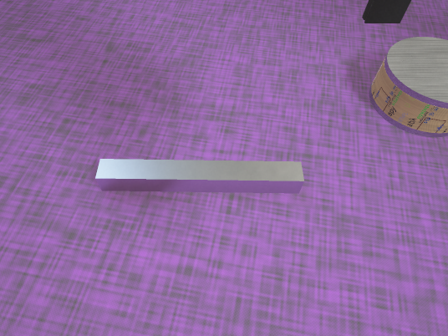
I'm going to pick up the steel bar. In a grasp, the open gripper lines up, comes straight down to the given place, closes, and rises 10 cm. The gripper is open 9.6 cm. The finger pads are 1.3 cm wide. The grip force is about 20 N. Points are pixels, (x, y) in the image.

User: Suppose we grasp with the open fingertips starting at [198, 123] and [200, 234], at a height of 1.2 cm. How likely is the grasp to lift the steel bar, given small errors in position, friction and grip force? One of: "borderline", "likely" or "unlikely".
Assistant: likely
